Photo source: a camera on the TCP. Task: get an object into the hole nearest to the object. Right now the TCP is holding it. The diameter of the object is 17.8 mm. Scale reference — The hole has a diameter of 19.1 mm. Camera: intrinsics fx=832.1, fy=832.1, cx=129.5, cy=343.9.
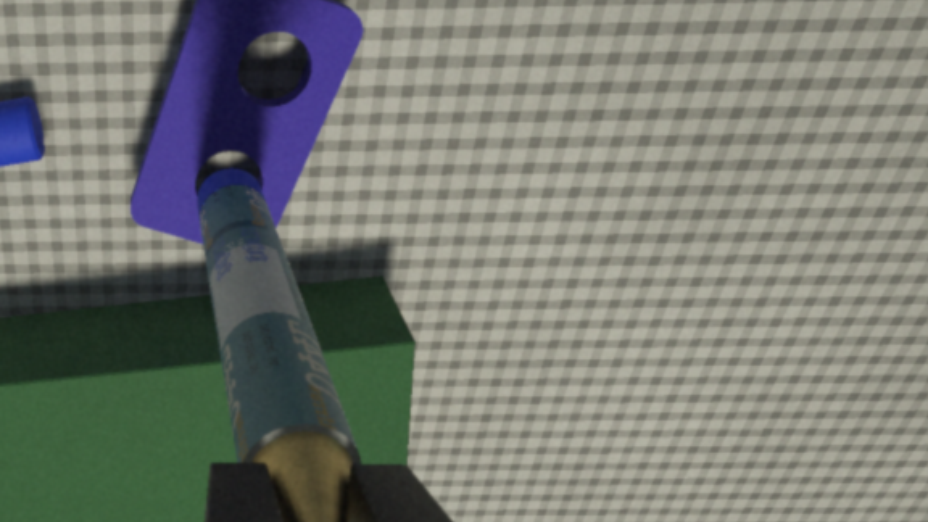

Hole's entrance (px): [229, 184]
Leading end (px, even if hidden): [229, 199]
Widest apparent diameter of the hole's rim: 69 px
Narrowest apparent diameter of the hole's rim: 63 px
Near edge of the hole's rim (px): [222, 152]
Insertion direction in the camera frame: [0.01, -0.55, 0.83]
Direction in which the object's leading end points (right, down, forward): [0.02, -0.49, 0.87]
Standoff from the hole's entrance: 8.1 mm
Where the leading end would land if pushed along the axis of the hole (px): [227, 187]
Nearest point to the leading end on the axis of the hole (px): [231, 196]
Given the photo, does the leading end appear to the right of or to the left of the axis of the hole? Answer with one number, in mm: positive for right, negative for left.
-0.7
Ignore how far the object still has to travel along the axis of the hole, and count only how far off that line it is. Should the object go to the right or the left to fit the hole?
It should go to the right.
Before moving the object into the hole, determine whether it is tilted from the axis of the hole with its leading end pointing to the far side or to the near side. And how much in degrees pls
Far side, 4°
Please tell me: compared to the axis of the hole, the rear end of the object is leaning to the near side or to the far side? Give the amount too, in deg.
Near side, 4°
